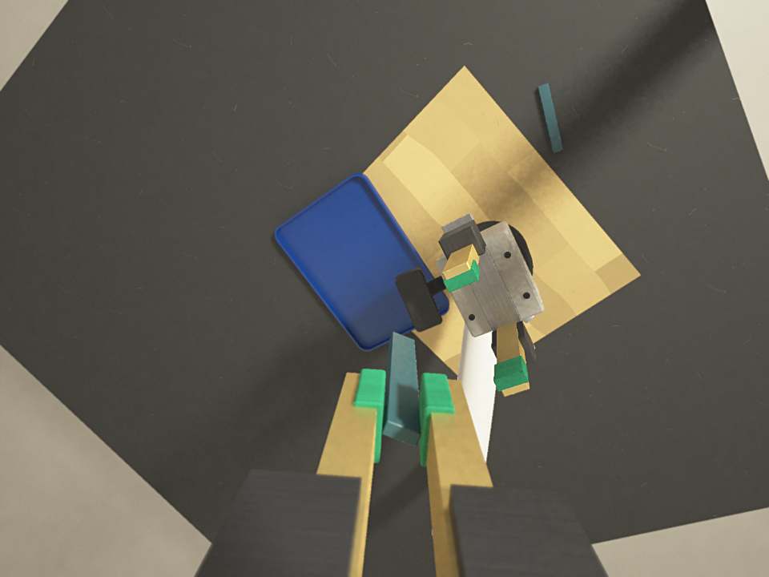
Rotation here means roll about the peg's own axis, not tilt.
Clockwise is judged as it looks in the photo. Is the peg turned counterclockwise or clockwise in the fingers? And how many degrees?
Clockwise, 18.3 degrees
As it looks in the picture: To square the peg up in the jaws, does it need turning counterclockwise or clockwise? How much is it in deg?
Counterclockwise, 18.3 degrees
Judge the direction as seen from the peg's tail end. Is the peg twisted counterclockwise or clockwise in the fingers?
Clockwise
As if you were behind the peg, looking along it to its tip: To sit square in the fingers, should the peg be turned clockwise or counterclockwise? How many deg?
Counterclockwise, 18.3 degrees
